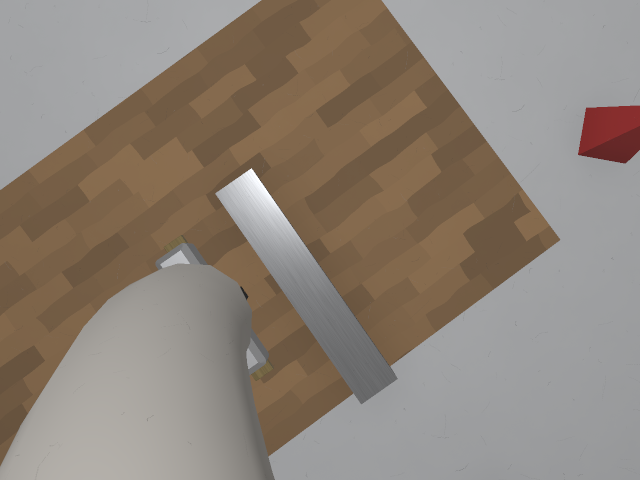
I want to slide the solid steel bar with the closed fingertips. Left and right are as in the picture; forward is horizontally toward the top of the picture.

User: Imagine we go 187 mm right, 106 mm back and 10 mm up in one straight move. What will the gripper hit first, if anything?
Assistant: The solid steel bar
